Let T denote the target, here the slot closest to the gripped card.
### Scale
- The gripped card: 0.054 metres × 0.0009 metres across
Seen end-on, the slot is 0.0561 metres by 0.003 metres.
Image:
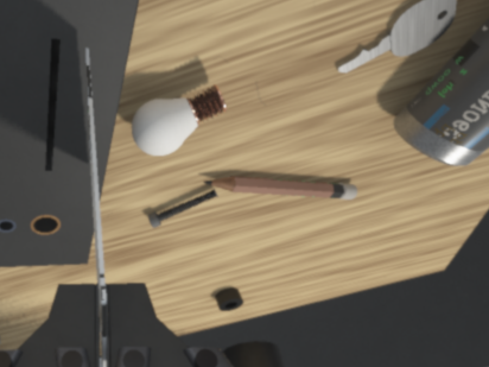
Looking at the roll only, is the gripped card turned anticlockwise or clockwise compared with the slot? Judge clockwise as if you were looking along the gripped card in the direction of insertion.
Anticlockwise
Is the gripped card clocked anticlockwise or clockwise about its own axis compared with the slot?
Anticlockwise
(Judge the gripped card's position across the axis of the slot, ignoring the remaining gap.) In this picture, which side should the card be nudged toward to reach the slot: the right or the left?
It should be nudged toward the left.
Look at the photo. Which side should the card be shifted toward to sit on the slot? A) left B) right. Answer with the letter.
A
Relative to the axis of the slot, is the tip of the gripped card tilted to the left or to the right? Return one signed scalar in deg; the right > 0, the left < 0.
5
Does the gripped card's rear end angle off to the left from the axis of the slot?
Yes
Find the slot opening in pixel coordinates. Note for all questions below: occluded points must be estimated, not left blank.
(51, 114)
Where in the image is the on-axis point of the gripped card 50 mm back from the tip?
(96, 228)
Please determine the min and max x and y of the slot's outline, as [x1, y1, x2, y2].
[45, 38, 60, 171]
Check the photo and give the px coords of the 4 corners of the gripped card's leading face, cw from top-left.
(85, 51), (88, 51), (92, 166), (90, 167)
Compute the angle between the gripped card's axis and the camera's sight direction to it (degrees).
38°
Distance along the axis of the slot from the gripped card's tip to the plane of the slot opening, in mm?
4.1 mm
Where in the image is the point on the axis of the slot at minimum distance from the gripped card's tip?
(52, 120)
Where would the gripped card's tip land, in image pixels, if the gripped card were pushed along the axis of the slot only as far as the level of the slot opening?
(88, 110)
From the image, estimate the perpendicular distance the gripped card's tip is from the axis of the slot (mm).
13.7 mm
